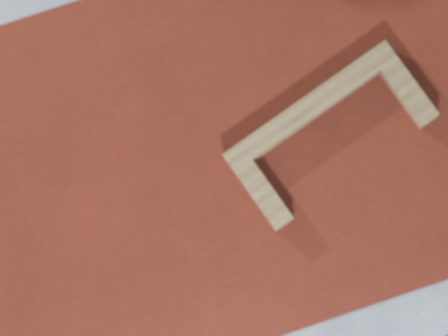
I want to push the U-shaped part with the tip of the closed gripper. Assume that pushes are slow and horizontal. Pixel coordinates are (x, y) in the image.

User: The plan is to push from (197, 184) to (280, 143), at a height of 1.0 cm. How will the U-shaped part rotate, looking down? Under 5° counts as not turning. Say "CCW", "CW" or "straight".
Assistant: straight
